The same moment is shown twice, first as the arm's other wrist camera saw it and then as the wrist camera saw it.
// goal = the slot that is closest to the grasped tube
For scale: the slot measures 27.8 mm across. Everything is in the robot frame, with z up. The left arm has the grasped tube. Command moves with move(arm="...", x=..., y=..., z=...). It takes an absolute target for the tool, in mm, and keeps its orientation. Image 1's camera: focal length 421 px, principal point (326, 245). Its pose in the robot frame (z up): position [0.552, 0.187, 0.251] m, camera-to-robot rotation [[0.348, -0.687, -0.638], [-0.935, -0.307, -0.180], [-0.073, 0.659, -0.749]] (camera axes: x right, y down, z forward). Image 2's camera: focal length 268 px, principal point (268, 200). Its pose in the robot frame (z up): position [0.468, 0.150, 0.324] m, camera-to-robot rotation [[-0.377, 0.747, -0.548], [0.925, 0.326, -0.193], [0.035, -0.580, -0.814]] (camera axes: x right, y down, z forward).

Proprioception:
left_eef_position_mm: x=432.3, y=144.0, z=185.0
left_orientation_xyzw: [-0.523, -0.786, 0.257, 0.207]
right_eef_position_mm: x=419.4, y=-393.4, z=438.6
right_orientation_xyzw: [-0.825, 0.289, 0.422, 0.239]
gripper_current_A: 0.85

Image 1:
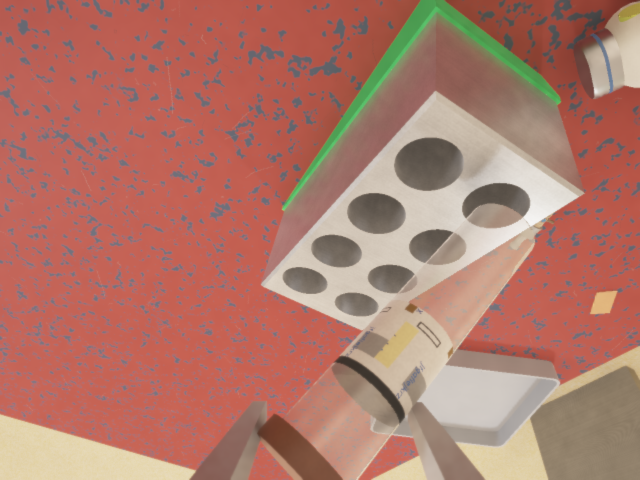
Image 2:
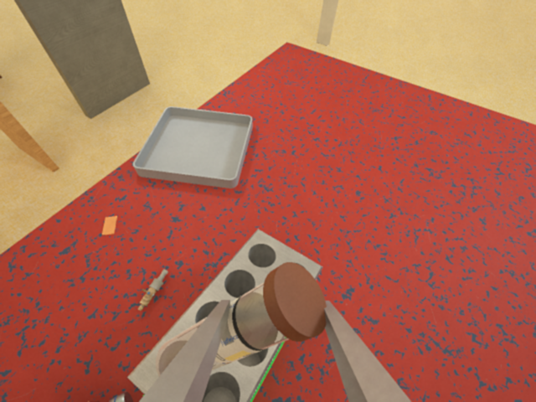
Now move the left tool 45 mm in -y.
move(arm="left", x=432.3, y=99.0, z=185.0)
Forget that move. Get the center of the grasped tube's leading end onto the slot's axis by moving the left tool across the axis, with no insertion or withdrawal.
move(arm="left", x=428.5, y=142.6, z=184.3)
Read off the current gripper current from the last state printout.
0.85 A
